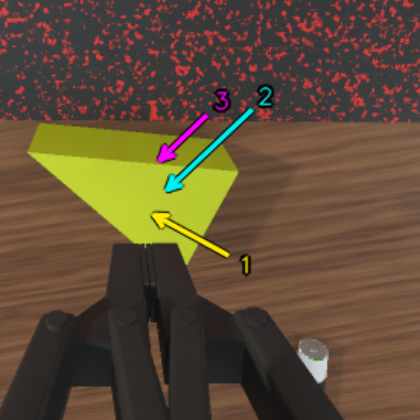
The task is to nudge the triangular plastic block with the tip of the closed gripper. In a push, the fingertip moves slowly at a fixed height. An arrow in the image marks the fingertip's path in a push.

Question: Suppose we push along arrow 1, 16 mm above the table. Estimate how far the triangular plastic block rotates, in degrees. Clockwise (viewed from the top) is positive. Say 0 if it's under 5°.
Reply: 35
